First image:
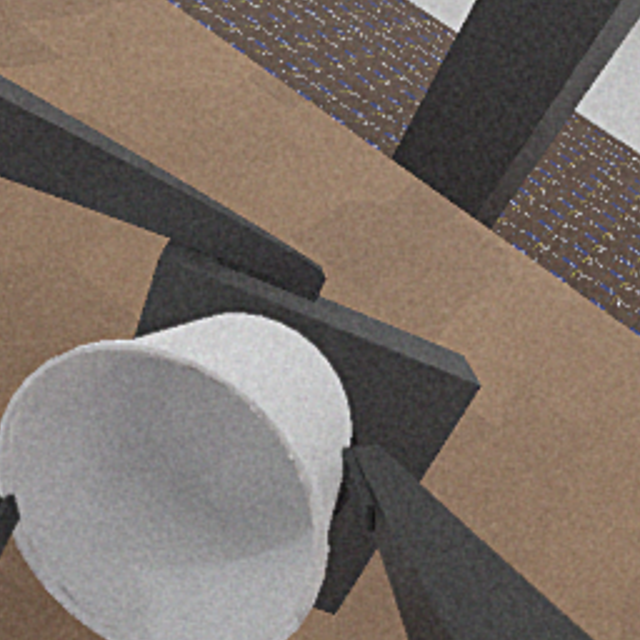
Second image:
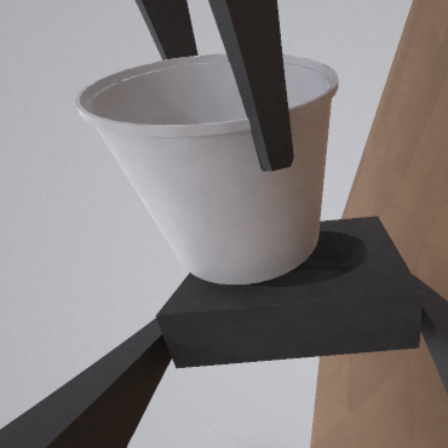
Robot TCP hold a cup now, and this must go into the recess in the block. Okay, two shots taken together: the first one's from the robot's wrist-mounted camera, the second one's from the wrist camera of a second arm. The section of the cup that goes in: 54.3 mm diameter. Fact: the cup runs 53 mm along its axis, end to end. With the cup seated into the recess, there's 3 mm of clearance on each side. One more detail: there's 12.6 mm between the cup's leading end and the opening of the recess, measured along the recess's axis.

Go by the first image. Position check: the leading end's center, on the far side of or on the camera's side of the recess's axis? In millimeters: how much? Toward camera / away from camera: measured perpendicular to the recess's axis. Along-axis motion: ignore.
Camera's side, 18.9 mm

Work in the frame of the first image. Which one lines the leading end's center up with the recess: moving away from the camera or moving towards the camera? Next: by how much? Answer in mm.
Away, 18.9 mm
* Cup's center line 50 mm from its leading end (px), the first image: (155, 515)

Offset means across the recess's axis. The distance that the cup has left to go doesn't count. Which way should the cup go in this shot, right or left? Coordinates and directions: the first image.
It should go right.
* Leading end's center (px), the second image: (249, 236)
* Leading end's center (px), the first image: (244, 422)
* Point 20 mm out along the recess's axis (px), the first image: (247, 502)
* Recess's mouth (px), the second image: (298, 253)
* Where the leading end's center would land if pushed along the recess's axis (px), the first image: (246, 401)
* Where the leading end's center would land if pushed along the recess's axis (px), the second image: (255, 265)
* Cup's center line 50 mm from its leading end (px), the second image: (216, 92)

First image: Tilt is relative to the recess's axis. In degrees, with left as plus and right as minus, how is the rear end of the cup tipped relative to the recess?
+18°

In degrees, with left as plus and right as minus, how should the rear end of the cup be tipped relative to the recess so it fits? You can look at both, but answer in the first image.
-18°

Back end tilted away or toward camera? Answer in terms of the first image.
toward
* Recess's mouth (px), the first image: (251, 464)
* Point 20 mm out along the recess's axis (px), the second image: (292, 207)

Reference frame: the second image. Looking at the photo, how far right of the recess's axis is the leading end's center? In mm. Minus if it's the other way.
-18.4

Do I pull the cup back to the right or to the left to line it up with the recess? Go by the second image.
right
